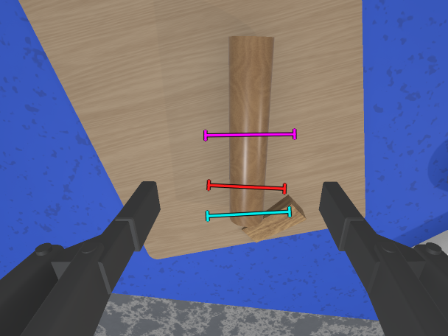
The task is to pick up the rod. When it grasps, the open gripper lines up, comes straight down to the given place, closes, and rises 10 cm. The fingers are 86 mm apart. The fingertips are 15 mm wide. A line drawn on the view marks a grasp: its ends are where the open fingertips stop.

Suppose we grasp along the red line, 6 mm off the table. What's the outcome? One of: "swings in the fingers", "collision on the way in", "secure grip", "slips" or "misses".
secure grip
